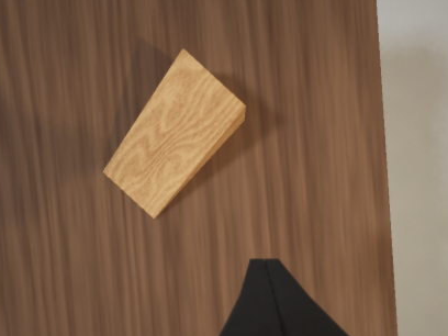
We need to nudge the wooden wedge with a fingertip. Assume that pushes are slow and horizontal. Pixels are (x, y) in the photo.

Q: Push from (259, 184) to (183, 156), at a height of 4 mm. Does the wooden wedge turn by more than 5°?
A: Yes
